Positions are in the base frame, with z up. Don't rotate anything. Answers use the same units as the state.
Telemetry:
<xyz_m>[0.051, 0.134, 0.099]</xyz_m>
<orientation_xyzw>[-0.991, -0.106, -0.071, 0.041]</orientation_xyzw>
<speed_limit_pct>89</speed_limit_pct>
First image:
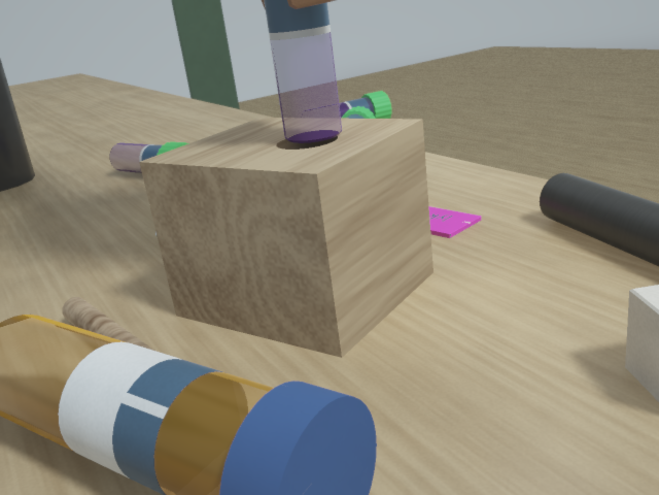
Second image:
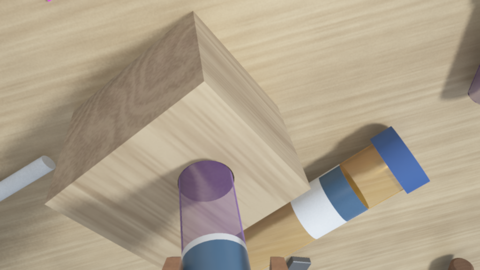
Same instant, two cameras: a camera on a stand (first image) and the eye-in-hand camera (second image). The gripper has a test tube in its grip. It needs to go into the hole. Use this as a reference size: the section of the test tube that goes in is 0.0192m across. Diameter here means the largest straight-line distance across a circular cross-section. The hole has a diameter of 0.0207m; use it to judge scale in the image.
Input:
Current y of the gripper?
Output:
0.134 m

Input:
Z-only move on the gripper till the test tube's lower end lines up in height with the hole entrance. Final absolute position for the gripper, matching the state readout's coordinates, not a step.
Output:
[0.051, 0.134, 0.098]

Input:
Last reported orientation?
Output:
[-0.991, -0.106, -0.071, 0.041]
